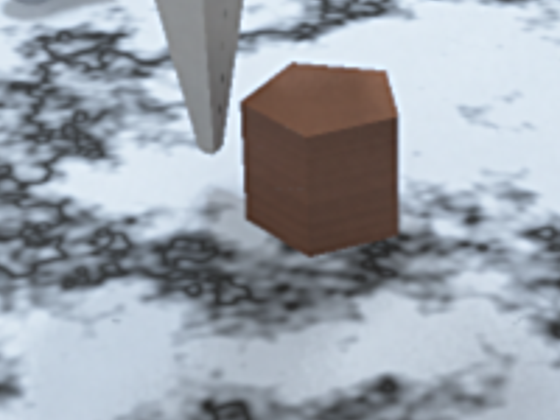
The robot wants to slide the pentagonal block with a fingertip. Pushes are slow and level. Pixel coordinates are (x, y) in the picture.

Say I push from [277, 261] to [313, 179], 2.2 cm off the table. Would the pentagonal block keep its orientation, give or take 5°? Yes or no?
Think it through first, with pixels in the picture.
In the picture, it goes mostly up.
The center of mass is at [326, 156]. Projected to the push's height, it's at [325, 151].
The push's line passes through the center of mass.
Pushing up, through the center of mass, slides it with almost no turn.
Answer: Yes
